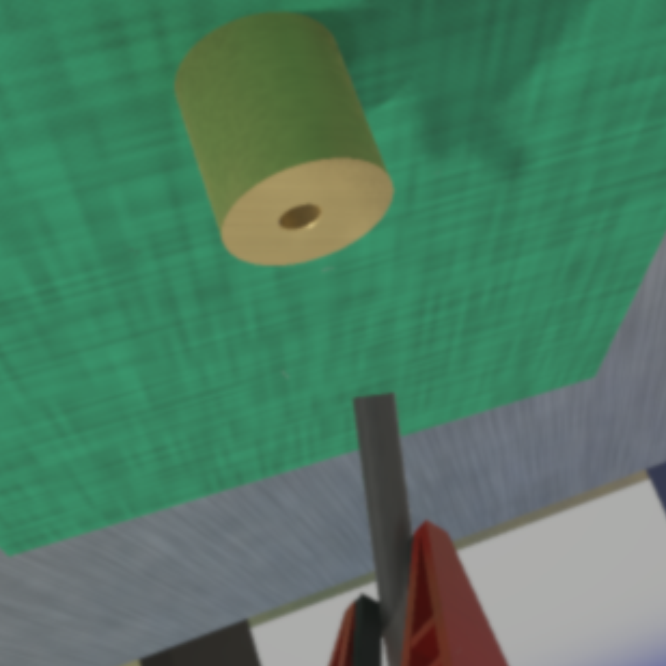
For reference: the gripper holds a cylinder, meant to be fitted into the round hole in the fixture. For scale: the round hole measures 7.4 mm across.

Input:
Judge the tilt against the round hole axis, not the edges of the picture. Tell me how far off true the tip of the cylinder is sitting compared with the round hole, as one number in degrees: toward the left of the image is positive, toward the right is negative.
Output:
-12°

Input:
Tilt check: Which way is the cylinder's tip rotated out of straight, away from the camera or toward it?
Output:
The tip is rotated 22° toward the camera.

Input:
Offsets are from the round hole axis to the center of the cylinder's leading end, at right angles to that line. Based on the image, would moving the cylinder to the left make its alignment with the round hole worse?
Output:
No

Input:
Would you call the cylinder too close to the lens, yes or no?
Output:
No

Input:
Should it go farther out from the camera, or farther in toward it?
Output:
Farther in toward the camera, 2.2 mm.

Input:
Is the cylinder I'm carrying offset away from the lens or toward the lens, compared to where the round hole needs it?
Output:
It's offset away from the lens.
